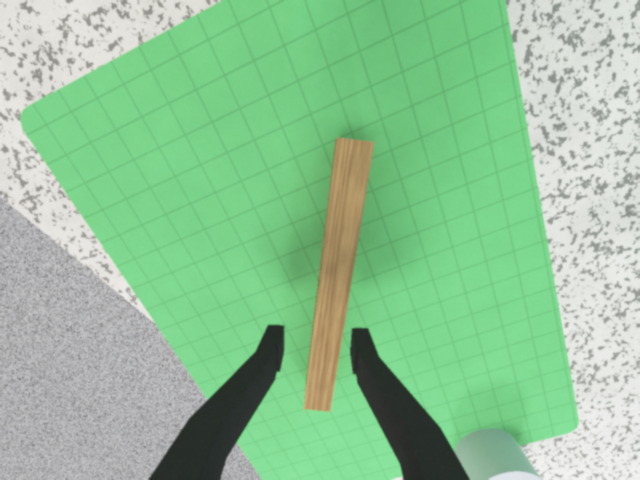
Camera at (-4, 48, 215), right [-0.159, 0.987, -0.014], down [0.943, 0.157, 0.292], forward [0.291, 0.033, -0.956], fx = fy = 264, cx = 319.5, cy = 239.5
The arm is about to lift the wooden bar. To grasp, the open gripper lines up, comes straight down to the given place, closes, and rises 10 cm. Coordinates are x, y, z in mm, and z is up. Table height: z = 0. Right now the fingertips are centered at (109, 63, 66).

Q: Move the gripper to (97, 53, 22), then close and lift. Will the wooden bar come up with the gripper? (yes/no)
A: no

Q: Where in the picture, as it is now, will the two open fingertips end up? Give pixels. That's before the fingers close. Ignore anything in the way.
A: (282, 288) and (336, 290)
